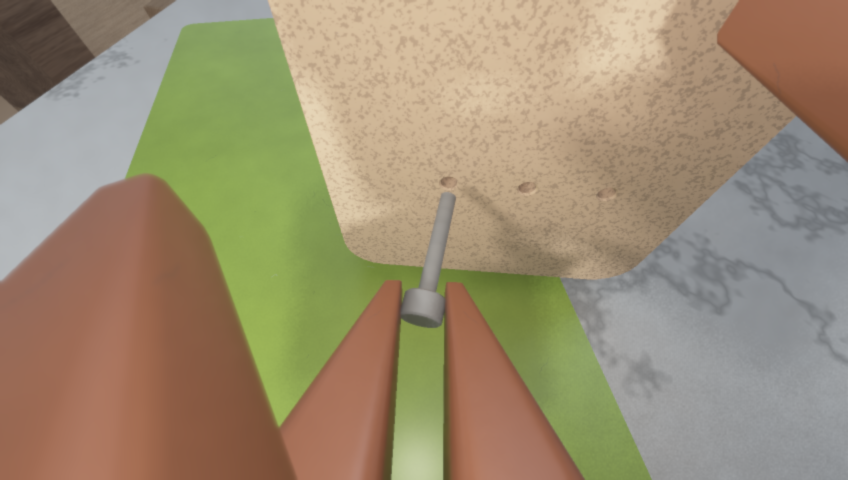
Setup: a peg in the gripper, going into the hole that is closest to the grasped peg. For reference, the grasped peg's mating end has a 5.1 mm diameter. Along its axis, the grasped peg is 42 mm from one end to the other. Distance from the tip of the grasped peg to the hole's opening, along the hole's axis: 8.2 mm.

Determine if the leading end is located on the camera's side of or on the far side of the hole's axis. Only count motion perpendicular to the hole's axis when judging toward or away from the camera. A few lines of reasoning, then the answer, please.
Leading end at (448, 196), hole at (448, 183)
Gap along the axis ≈ 8.2 mm
Pushed straight in, it lands at (449, 178)
Its miss has a component of 5.1 px towards the camera
Scale that way ≈ 2.04 px/mm
Offset = 5.1 / 2.04 = 2.5 mm
So: camera's side
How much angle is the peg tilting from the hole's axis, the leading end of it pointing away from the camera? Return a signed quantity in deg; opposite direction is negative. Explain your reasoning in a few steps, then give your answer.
If it were straight, the peg would be seen about 49° from end-on
It's seen about 54° from end-on
Its tail end leans 54 - 49 = 5° away from the camera, so its leading end points towards the camera
So: -5
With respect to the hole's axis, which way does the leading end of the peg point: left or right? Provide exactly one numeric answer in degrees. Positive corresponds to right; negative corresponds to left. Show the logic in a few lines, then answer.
Leading end at (448, 196)
30 mm back along its center line: (429, 280)
If it were straight, that would be at (444, 279)
The difference has a component of 15.0 px left
At about 3.56 px/mm, that's 15.0 / 3.56 = 4.2 mm
Its tail end leans asin(4.2 / 30) = 8° that way, so its leading end points right
So: 8
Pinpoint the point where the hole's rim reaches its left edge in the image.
(440, 183)
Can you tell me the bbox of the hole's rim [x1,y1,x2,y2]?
[440, 177, 457, 189]
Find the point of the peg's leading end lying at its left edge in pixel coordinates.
(440, 195)
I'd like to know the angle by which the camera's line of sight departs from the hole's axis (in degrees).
47
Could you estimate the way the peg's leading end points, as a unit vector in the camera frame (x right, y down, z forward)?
[0.22, -0.86, 0.47]
